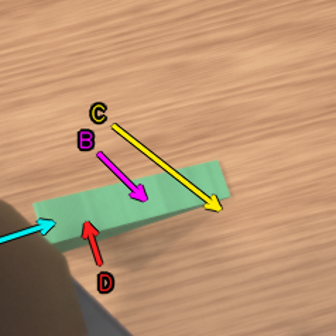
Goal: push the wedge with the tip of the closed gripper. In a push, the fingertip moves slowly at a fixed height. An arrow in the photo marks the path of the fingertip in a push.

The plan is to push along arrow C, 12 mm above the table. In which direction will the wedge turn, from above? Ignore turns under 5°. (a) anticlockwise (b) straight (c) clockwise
c

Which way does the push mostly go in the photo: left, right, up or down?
right

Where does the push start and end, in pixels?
From (114, 126) to (218, 208)
